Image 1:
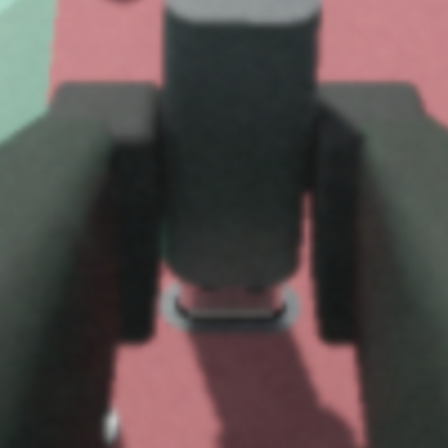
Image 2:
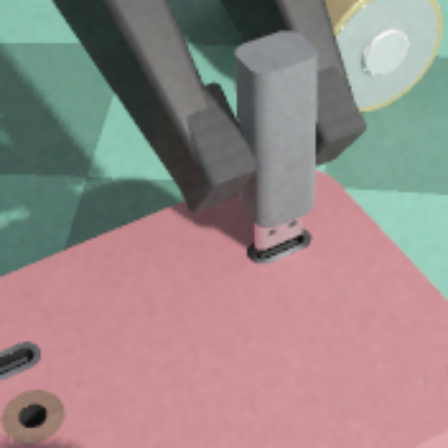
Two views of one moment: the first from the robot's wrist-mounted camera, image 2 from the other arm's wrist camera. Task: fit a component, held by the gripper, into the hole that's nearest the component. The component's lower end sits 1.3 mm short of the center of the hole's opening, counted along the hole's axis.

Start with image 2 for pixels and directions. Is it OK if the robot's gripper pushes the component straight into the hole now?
Yes. It's lined up and straight, so slide it straight in.

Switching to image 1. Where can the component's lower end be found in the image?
x=231, y=299

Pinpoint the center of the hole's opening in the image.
x=230, y=305

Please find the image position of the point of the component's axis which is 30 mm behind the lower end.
x=240, y=39

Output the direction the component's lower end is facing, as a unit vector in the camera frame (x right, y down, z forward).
[-0.02, 0.66, 0.75]

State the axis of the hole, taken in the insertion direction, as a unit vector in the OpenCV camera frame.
[-0.02, 0.66, 0.75]

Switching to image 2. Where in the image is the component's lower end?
x=278, y=238

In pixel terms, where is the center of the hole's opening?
x=279, y=245

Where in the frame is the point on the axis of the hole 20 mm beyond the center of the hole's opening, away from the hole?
x=278, y=149

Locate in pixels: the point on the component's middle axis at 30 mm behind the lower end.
x=276, y=86

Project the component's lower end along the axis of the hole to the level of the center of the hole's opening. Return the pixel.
x=278, y=244

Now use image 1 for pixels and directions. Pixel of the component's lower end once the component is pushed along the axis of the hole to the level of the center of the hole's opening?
x=230, y=308

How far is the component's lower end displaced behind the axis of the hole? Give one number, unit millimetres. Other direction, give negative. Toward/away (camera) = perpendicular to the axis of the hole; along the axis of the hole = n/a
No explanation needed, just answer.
-0.3
